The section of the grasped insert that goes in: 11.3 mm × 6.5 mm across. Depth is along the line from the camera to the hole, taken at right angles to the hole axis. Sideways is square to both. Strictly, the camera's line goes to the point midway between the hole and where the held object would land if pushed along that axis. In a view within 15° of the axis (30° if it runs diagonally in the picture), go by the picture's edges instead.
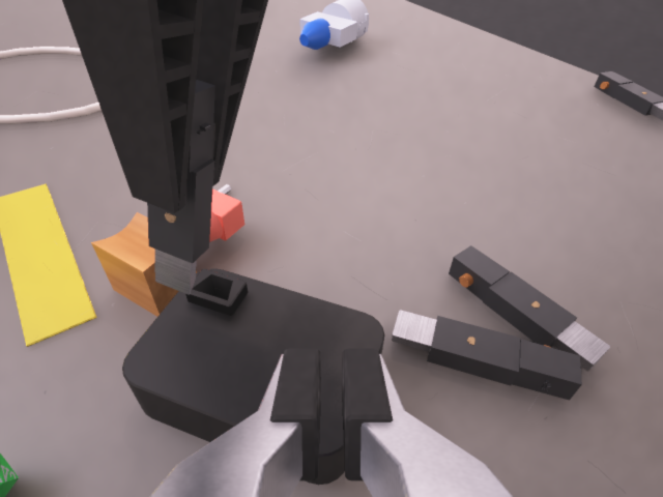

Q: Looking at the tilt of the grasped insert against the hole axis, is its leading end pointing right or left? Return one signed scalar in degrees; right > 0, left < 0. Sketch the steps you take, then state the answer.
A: Leading end at x=178, y=282
20 mm back along its center line: x=179, y=227
If it were straight, that would be at x=162, y=232
The difference has a component of 17.6 px right
At about 3.92 px/mm, that's 17.6 / 3.92 = 4.5 mm
Its rear end leans asin(4.5 / 20) = 13° that way, so its leading end points left
Final answer: -13
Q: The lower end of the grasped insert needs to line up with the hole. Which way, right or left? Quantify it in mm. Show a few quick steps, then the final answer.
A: Leading end at x=178, y=282, hole at x=215, y=286
Gap along the axis ≈ 7.4 mm
Pushed straight in, it lands at x=183, y=298
Its miss has a component of 34.0 px left
Scale that way ≈ 3.34 px/mm
Offset = 34.0 / 3.34 = 10.2 mm
Final answer: 10.2 mm right
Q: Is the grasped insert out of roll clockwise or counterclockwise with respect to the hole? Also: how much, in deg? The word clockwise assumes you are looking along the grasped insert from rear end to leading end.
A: 1° counterclockwise
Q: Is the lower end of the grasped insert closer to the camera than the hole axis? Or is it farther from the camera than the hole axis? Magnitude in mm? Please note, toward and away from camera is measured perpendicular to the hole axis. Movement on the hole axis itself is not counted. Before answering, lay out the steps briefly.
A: Leading end at x=178, y=282, hole at x=215, y=286
Gap along the axis ≈ 7.4 mm
Pushed straight in, it lands at x=183, y=298
Its miss has a component of 3.6 px closer to the camera
Scale that way ≈ 2.35 px/mm
Offset = 3.6 / 2.35 = 1.5 mm
Final answer: 1.5 mm closer
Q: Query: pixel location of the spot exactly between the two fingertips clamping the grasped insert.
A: x=178, y=189
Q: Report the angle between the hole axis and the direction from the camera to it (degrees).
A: 43
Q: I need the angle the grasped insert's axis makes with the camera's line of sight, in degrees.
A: 49
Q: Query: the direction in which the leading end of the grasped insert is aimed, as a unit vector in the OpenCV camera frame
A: [-0.21, 0.80, 0.57]
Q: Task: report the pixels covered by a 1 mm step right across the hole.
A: 3.3
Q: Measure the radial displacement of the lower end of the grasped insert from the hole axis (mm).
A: 10.3
